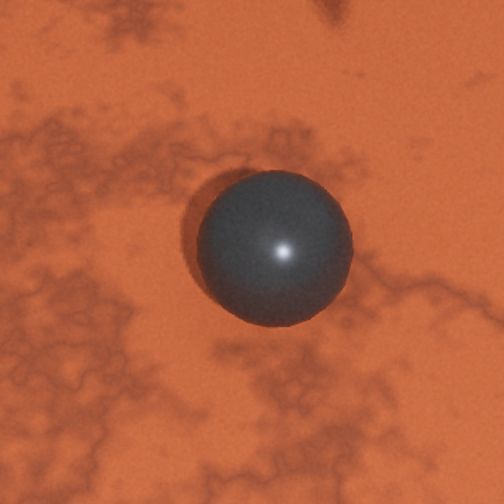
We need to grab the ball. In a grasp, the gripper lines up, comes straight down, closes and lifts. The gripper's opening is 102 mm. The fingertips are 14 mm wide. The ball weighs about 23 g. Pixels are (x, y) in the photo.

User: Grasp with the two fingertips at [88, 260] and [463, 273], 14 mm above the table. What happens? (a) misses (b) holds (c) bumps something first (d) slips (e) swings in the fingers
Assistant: b
